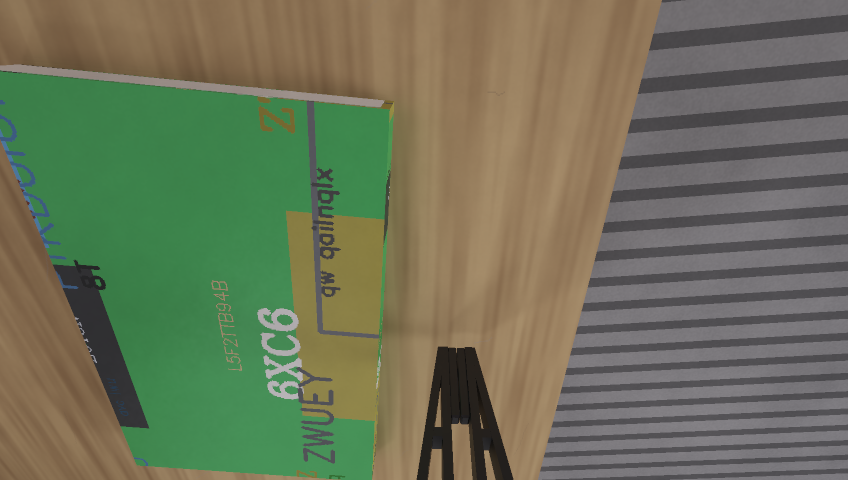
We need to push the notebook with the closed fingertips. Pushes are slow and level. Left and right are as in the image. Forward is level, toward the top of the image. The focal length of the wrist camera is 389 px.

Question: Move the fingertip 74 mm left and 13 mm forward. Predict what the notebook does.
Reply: It slides along with almost no turn.

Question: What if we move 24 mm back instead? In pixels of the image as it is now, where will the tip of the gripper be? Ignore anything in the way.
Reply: [453, 403]

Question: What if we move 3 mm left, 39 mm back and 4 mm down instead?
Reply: [444, 420]
